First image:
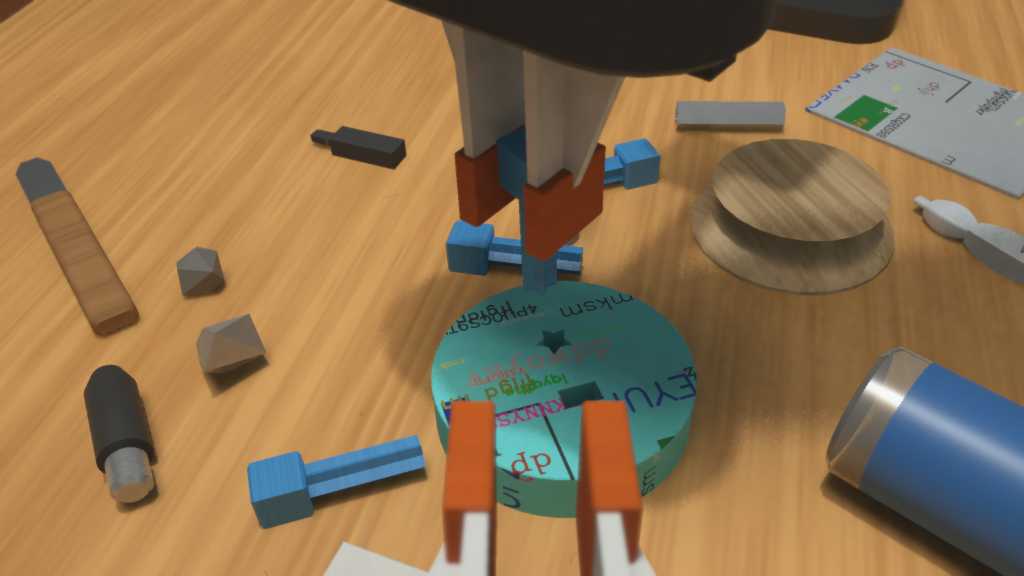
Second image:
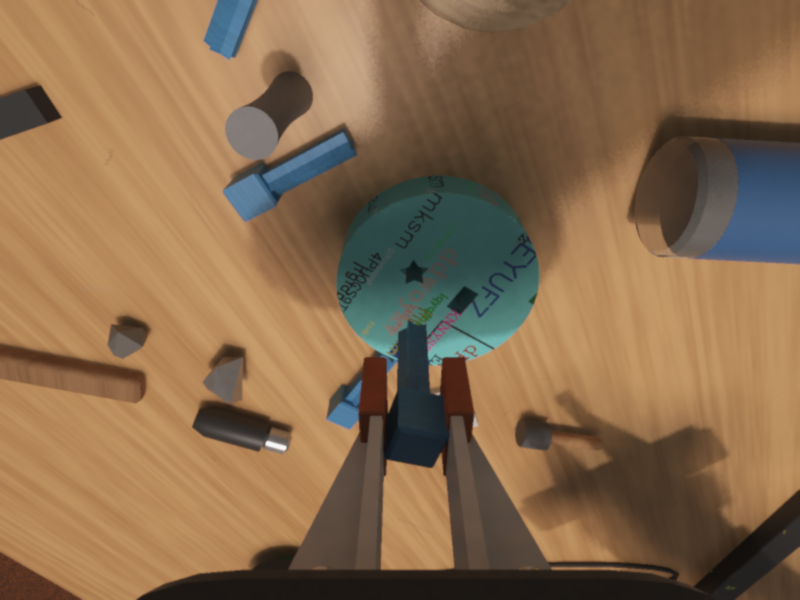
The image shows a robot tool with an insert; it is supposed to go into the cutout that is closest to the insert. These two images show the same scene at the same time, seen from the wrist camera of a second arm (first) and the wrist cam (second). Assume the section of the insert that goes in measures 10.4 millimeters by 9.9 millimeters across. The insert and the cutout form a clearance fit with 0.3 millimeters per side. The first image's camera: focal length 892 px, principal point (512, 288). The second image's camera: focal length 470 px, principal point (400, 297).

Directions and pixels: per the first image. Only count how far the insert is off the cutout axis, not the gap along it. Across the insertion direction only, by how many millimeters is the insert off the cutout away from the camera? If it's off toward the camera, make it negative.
-4.9 mm
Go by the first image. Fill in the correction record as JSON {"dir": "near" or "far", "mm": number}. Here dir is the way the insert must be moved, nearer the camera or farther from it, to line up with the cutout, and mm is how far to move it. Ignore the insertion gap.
{"dir": "far", "mm": 4.9}
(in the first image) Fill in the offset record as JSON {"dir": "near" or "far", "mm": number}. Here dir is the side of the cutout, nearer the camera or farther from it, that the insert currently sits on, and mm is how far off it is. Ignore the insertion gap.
{"dir": "near", "mm": 4.9}
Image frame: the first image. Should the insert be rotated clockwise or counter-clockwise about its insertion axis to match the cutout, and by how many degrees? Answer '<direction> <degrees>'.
clockwise 17
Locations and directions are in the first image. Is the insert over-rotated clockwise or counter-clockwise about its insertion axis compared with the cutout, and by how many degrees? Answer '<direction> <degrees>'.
counter-clockwise 17
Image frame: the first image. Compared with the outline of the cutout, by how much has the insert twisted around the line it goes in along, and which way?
Anticlockwise, 17°.
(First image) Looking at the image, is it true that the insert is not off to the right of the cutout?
Yes
